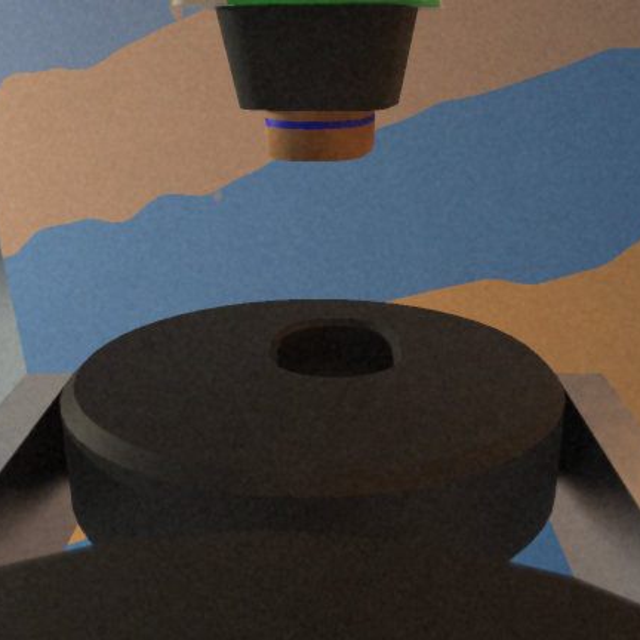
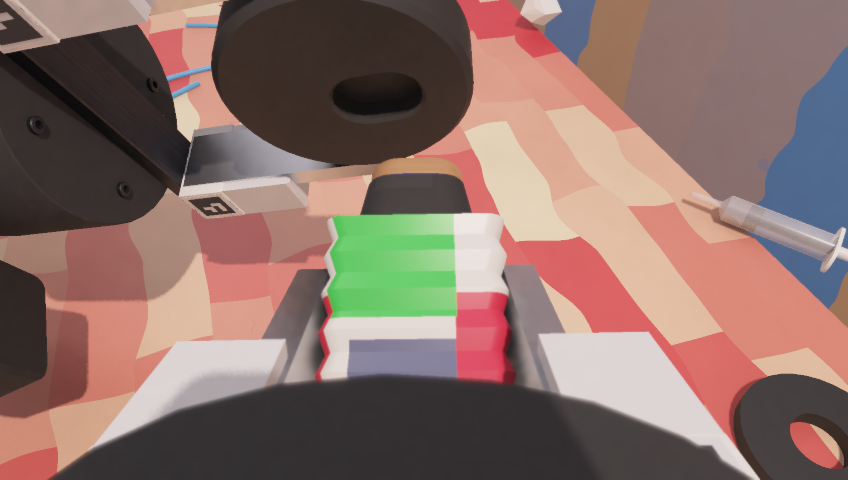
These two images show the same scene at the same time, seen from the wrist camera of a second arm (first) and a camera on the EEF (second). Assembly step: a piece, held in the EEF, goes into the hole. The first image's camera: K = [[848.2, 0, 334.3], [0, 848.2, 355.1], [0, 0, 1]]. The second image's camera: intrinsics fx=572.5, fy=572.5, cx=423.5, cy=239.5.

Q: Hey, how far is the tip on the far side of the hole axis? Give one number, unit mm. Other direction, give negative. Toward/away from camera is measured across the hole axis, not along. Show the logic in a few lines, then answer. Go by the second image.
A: The second image: tip at [416, 174], hole at [377, 99]
The first image: tip at [322, 152], hole at [335, 344]
Let g be the gap along the axis, d the offset away from the second image's camera, and s the offset to the right in the second image
s ≈ 10.4 mm
In the second image it looks 17.2 mm out along the axis: 0.77 g + 0.64 d - 0.03 s = 17.2
In the first image it looks -2.0 mm across the axis (right is positive): 0.96 d + 0.28 s = -2.0
Solving: g = 27.0 mm, d = -5.1 mm
=> -5.1
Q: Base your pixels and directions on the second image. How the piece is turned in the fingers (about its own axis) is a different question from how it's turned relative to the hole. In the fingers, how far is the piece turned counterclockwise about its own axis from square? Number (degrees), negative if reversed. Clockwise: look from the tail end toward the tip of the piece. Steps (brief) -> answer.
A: Across its tip, its midline runs from [374, 174] to [459, 173]
Square in the fingers, that would run from [374, 174] to [459, 173]
So it's rolled about 0°
=> 0
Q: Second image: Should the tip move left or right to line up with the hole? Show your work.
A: Tip at [416, 174], hole at [377, 99]
Gap along the axis ≈ 27.1 mm
Pushed straight in, it lands at [416, 87]
Its miss has a component of 38.7 px right
Scale that way ≈ 3.72 px/mm
Offset = 38.7 / 3.72 = 10.4 mm
=> Left
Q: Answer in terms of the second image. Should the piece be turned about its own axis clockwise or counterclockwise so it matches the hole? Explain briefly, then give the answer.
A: Across its tip, its midline runs from [374, 174] to [459, 173]
Matched to the hole, that would run from [376, 179] to [458, 168]
So it's rolled about 12° clockwise
=> Counterclockwise
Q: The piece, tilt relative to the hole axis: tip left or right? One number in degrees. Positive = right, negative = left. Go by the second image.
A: 0
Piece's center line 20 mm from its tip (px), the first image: [320, 11]
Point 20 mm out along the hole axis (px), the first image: [335, 213]
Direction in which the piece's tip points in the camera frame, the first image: [0.01, 0.94, 0.35]
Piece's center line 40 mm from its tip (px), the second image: [417, 331]
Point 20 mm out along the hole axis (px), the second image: [375, 160]
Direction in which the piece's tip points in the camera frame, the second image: [-0.01, -0.89, 0.45]
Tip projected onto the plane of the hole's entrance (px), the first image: [323, 321]
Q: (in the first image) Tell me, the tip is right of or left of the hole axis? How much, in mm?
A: Left, 1.9 mm
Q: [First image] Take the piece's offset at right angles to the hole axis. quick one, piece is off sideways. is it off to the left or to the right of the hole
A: to the left
